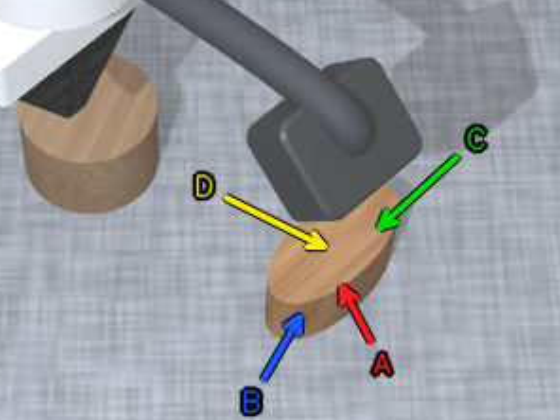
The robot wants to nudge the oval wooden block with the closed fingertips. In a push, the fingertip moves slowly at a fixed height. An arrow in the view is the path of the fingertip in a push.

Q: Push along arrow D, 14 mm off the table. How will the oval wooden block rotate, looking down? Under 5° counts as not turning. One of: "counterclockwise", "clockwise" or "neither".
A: clockwise
